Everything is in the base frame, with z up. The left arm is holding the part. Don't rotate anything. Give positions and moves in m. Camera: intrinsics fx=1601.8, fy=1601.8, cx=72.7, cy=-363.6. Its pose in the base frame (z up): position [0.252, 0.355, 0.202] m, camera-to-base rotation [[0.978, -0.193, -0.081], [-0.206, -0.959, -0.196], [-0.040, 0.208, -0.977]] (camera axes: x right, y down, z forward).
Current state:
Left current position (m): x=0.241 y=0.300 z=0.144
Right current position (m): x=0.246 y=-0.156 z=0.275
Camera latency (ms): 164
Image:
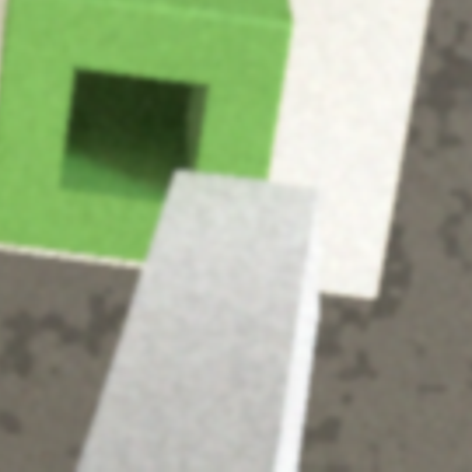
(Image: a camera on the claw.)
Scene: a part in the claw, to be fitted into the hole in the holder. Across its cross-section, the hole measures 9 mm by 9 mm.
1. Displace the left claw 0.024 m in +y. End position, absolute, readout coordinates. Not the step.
x=0.241 y=0.324 z=0.144
